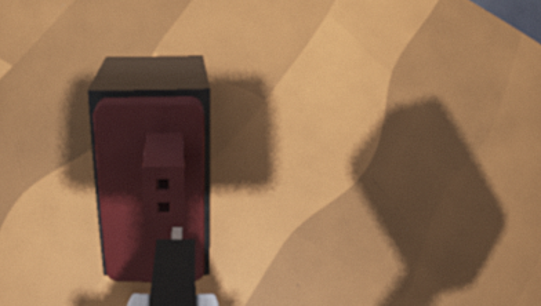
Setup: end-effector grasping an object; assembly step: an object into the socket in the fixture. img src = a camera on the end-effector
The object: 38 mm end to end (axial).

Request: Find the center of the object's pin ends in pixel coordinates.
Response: [177, 244]
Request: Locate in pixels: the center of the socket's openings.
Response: [163, 196]
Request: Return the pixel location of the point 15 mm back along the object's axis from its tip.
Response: [175, 277]
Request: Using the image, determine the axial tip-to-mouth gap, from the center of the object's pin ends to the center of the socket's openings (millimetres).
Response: 21
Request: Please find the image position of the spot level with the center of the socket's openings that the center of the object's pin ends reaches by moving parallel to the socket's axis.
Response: [177, 204]
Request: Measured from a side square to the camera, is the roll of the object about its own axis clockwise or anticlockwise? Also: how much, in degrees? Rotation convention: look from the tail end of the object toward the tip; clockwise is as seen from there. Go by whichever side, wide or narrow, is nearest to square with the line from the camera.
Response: 3.1 degrees anticlockwise
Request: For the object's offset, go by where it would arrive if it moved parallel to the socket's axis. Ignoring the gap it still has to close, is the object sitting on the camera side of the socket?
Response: No
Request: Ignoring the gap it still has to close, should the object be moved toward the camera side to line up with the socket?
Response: Yes
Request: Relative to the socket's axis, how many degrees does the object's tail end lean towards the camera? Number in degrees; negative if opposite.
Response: 1.1
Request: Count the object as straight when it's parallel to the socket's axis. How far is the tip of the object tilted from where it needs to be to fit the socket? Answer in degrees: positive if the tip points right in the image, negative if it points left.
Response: +1.5°
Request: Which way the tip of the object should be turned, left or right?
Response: It should be turned to the left.
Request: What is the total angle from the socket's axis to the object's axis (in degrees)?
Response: 1.9
